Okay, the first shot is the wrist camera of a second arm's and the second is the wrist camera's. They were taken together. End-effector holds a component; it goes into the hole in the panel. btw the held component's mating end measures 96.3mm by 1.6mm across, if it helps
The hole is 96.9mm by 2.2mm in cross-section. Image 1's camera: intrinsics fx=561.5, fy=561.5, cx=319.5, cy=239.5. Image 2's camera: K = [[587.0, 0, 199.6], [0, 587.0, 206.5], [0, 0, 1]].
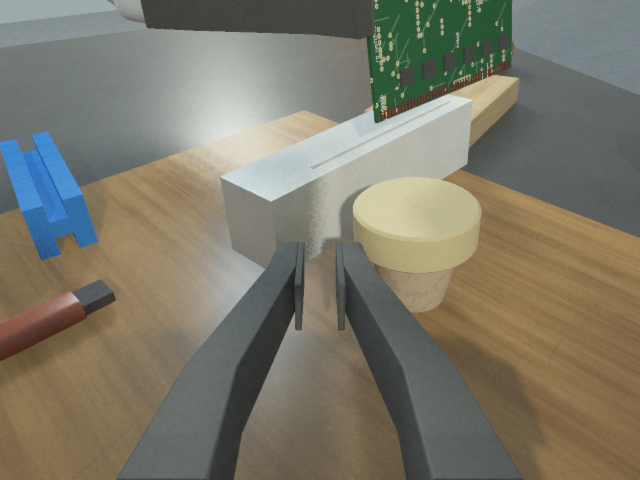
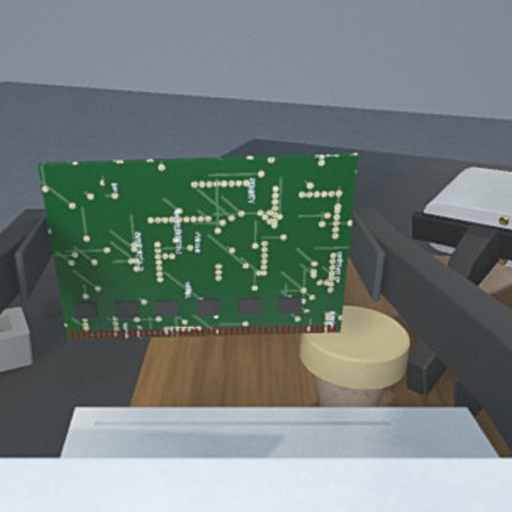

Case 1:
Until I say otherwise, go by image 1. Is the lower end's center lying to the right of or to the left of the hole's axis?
Right
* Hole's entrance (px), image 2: (242, 423)
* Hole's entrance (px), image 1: (388, 131)
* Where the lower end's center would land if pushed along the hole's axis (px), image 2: (203, 380)
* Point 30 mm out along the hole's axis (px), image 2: (245, 344)
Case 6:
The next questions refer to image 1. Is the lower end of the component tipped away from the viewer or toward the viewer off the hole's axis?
Toward
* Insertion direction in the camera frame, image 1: [0.06, 0.84, 0.55]
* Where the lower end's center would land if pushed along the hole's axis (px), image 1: (447, 134)
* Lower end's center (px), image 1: (450, 92)
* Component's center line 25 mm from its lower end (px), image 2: (201, 276)
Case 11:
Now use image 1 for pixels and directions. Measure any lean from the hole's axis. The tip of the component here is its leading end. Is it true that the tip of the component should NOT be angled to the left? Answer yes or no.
no
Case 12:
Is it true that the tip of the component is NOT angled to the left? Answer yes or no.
yes
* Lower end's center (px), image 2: (203, 335)
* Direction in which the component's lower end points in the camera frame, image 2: [0.03, 0.89, 0.46]
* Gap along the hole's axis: 19 mm
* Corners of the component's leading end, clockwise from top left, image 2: (75, 337), (332, 330), (333, 333), (74, 340)
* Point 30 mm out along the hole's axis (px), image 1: (389, 64)
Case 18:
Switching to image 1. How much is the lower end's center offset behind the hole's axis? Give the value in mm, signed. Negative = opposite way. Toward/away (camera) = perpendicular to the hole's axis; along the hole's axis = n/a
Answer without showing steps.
-3
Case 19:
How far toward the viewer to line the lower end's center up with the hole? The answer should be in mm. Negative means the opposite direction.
-3
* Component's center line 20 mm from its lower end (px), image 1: (449, 42)
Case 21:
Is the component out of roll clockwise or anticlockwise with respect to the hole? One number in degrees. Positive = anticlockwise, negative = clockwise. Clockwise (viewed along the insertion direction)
0
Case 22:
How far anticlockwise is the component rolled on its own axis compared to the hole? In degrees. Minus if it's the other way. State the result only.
0
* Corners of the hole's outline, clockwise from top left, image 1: (313, 166), (446, 102), (450, 102), (317, 167)
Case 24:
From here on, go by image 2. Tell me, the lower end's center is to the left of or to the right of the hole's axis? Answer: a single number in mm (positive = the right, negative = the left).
-14
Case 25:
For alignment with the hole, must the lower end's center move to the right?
Yes
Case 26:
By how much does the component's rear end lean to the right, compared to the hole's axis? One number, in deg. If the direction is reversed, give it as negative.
-1
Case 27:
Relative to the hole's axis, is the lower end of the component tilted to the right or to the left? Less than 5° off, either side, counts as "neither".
neither
